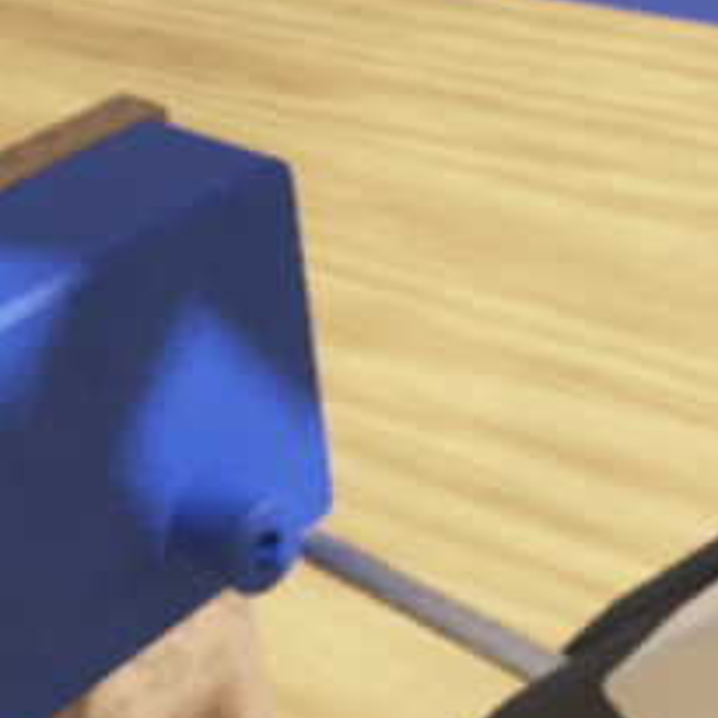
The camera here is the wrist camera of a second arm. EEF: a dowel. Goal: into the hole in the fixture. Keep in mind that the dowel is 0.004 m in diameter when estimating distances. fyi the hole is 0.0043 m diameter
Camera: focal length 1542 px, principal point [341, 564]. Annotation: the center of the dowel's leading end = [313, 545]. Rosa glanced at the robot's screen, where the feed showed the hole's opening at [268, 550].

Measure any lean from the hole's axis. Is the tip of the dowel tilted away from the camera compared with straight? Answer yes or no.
yes

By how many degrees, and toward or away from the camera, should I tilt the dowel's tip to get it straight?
5 degrees, toward the camera.

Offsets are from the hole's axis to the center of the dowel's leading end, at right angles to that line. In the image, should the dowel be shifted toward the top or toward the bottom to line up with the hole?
Toward the bottom

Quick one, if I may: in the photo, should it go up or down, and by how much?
Down, 2.6 mm

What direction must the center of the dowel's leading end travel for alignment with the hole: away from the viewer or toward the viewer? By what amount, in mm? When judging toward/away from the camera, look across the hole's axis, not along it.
0.8 mm away
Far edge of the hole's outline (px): [279, 555]
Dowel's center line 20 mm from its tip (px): [453, 620]
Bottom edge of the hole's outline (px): [259, 567]
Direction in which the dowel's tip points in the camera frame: [-0.67, -0.37, 0.64]
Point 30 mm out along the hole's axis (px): [492, 667]
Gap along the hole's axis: 5.5 mm
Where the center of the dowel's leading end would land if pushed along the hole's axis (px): [276, 525]
